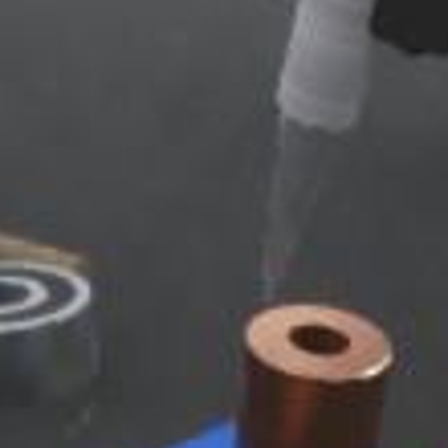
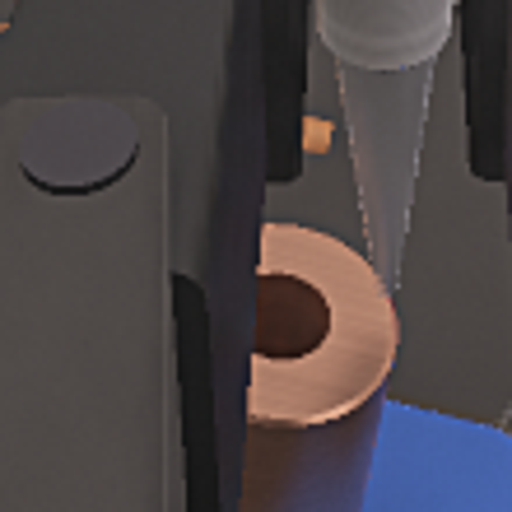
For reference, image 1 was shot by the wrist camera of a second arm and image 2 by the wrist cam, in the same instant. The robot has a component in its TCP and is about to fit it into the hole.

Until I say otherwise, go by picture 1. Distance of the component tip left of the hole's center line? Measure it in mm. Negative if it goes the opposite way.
8
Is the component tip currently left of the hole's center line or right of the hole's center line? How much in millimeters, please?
Left, 8 mm
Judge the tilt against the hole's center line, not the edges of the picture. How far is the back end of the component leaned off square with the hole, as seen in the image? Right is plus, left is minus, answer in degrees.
8°
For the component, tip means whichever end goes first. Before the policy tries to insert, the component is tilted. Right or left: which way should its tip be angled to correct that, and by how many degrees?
Right, 8 degrees
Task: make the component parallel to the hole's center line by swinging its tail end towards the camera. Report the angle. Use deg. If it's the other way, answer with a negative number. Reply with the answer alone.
-4
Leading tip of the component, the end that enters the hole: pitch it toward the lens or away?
Toward the lens
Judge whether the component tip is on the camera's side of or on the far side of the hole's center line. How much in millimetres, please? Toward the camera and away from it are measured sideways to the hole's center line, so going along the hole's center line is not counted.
Far side, 4 mm
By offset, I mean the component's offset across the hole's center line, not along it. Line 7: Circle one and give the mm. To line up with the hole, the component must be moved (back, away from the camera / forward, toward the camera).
Forward, toward the camera, 4 mm
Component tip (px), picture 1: (266,297)
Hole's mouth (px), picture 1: (319,339)
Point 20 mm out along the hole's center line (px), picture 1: (337,201)
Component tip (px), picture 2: (386,290)
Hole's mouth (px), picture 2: (279,315)
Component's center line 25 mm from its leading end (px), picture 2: (385,54)
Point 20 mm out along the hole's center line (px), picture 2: (311,131)
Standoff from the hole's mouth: 3 mm
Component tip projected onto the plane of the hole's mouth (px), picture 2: (380,319)
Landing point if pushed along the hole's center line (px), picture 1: (264,319)
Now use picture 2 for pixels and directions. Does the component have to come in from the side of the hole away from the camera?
Yes
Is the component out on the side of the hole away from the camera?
Yes
